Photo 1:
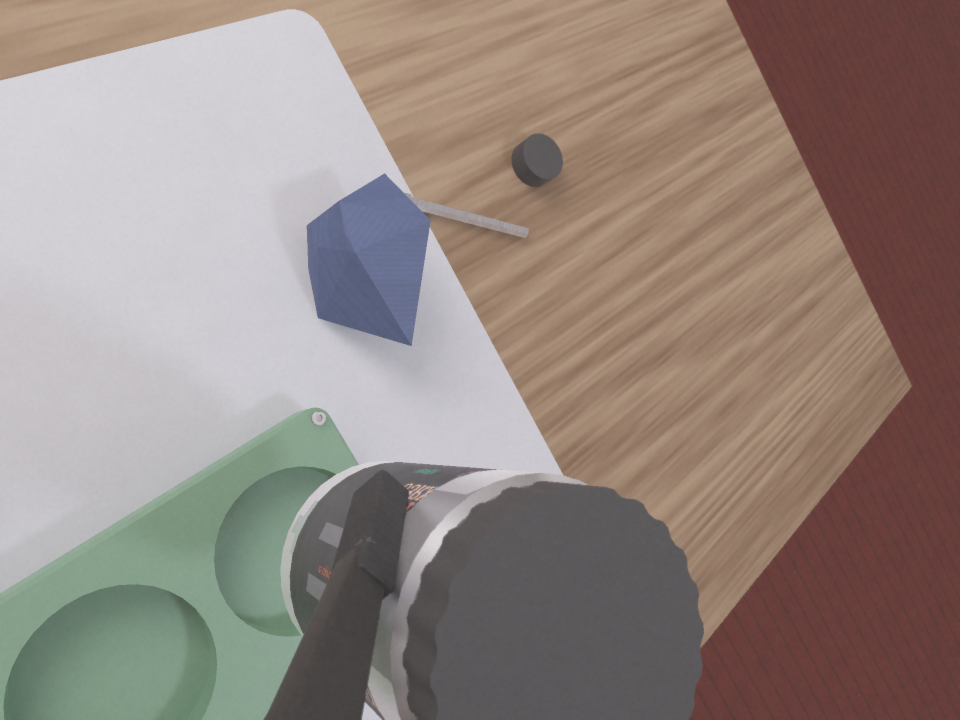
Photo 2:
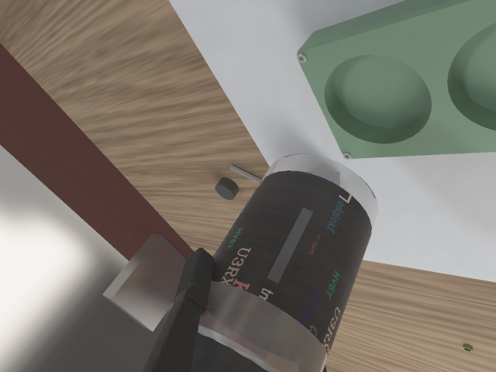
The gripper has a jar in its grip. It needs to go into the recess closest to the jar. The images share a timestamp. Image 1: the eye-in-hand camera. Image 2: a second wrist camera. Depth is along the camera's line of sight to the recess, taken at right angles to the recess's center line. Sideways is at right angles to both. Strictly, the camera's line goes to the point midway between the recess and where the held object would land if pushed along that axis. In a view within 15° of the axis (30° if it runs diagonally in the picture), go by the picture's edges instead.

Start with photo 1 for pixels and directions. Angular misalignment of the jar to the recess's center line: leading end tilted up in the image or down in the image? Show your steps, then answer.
Leading end at (378,560)
50 mm back along its center line: (447,591)
If it were straight, that would be at (453,580)
The difference has a component of 11.7 px down in the image
At about 4.27 px/mm, that's 11.7 / 4.27 = 2.7 mm
Its tail end leans asin(2.7 / 50) = 3° that way, so its leading end points up in the image
=> up
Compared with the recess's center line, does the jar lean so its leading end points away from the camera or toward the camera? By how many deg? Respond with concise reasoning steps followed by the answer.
If it were straight, the jar would be seen about 23° from end-on
It's seen about 22° from end-on
Its tail end leans 23 - 22 = 1° toward the camera, so its leading end points away from the camera
=> 1 degree away
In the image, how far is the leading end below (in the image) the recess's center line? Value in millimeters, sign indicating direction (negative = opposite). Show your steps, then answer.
Leading end at (378,560), recess at (300,549)
Gap along the axis ≈ 78.7 mm
Pushed straight in, it lands at (306,540)
Its miss has a component of 10.4 px up in the image
Scale that way ≈ 2.61 px/mm
Offset = 10.4 / 2.61 = 4.0 mm
=> -4.0
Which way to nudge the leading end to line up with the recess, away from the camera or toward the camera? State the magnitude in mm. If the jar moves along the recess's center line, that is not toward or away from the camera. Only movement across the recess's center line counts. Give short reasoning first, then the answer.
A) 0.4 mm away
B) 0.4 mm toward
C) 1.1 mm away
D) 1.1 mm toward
Photo 1: leading end at (378,560), recess at (300,549)
Photo 2: leading end at (320,195), recess at (374,103)
Let g be the gap along the axis, d the offset away from photo 1's camera, and s the offset downward in photo 1
s ≈ -4.0 mm
In photo 1 it looks 23.6 mm out along the axis: 0.29 g + 0.96 d + 0.02 s = 23.6
In photo 2 it looks 52.8 mm out along the axis: 0.64 g - 0.16 d - 0.76 s = 52.8
Solving: g = 78.0 mm, d = 1.1 mm
=> D
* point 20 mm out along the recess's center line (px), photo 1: (315,554)
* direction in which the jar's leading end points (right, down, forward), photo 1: [-0.46, 0.11, 0.88]
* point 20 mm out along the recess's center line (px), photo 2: (363,123)
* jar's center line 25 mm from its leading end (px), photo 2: (302,231)
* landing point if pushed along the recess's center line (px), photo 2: (368,106)
